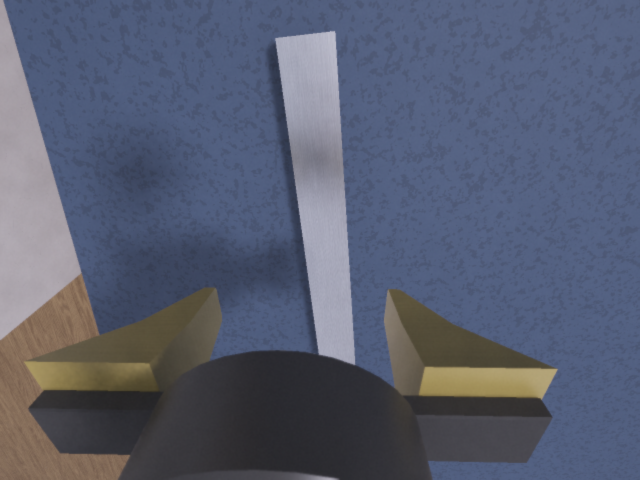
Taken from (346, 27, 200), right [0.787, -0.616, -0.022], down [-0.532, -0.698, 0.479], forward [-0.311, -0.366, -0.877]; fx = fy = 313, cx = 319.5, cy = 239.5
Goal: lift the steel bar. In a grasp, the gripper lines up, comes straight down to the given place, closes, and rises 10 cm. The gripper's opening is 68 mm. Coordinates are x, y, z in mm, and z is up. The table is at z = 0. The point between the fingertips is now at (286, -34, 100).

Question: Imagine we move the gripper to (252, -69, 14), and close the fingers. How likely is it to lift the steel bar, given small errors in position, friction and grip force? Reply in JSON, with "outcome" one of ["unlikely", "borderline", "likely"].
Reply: {"outcome": "borderline"}
